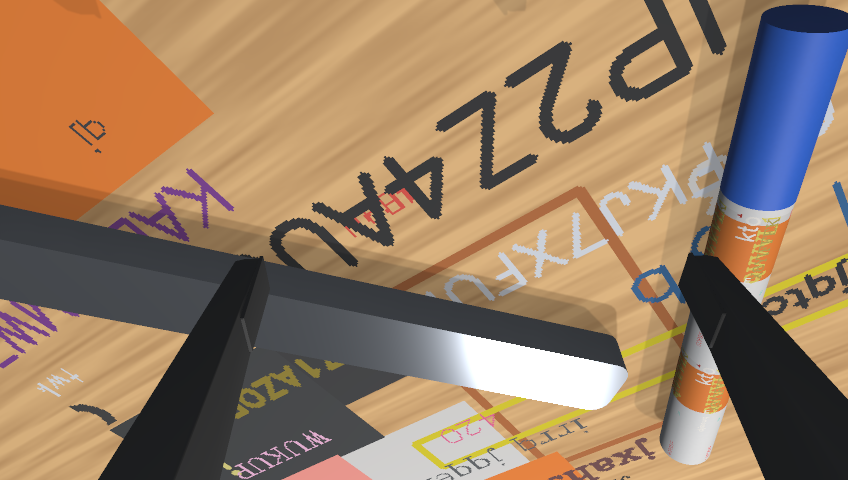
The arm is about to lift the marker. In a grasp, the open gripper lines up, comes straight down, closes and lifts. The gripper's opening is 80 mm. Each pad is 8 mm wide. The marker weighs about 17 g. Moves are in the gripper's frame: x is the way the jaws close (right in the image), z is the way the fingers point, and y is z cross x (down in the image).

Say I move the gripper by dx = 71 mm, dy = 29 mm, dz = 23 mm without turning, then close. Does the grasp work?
No
